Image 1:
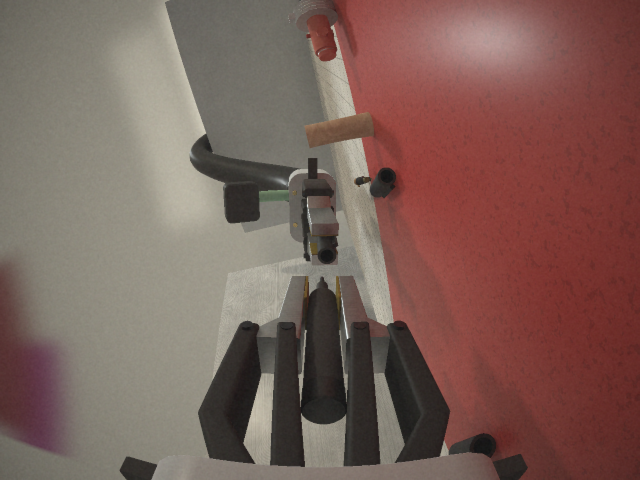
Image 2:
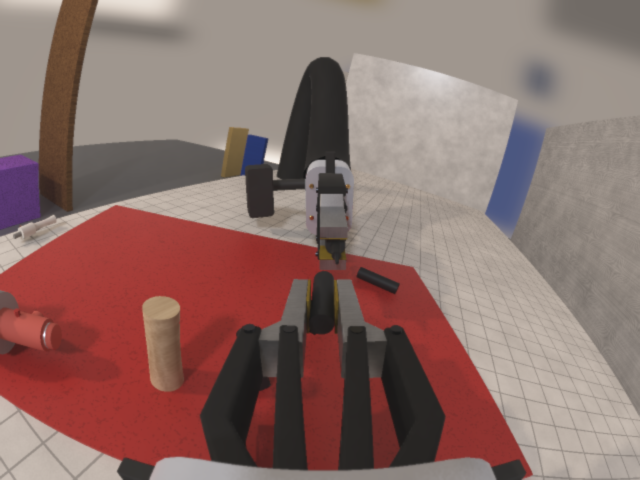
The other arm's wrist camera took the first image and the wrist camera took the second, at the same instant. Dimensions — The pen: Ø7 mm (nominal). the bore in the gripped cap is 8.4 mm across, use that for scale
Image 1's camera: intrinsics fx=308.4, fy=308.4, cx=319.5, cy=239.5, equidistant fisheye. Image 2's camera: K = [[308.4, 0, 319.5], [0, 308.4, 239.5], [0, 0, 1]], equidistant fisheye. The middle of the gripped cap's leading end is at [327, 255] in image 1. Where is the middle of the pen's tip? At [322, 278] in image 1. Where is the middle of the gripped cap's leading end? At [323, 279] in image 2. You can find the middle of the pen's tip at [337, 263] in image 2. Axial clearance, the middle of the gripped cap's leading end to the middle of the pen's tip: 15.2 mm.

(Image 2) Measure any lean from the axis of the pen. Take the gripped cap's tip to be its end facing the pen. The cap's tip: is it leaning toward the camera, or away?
away
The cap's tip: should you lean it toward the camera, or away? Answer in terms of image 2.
toward
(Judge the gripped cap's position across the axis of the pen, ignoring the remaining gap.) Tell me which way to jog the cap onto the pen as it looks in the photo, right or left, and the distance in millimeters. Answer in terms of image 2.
Right, 8 millimeters
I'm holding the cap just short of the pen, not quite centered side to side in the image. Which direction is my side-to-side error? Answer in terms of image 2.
Leftward.
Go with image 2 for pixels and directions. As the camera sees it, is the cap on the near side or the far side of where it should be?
the far side
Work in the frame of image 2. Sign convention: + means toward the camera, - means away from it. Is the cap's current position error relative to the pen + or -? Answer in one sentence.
The error is -.
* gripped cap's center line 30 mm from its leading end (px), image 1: [325, 239]
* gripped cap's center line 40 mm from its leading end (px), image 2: [321, 320]
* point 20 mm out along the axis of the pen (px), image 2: [338, 279]
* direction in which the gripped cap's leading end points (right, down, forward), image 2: [0.04, -0.37, 0.93]
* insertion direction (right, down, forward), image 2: [0.01, -0.39, 0.92]
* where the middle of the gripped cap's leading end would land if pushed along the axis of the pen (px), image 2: [323, 267]
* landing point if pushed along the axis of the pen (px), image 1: [327, 265]
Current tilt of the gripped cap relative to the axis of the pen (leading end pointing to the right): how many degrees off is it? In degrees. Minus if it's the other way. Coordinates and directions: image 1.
1
